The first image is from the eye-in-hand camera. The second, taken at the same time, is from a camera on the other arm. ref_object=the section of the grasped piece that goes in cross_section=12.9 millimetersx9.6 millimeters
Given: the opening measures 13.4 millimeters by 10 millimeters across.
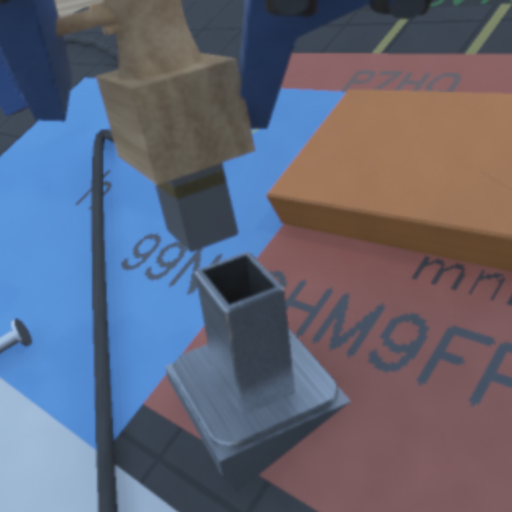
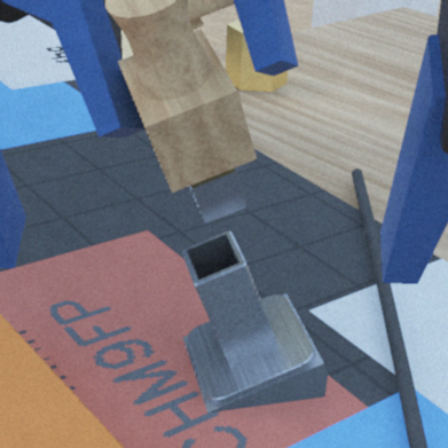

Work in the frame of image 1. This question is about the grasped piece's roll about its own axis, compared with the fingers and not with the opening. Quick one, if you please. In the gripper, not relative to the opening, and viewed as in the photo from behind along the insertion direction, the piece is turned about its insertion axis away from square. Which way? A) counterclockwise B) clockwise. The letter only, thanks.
A
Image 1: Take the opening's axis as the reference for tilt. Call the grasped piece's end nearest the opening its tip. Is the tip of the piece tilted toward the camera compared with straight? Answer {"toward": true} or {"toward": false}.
{"toward": true}
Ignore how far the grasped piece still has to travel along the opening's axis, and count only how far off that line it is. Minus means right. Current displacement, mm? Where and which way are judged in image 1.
5.4 mm
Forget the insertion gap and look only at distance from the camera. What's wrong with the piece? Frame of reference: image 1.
Too close to the camera.
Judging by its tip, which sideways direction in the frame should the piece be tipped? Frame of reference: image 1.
Left
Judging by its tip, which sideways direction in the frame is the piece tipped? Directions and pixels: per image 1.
Right
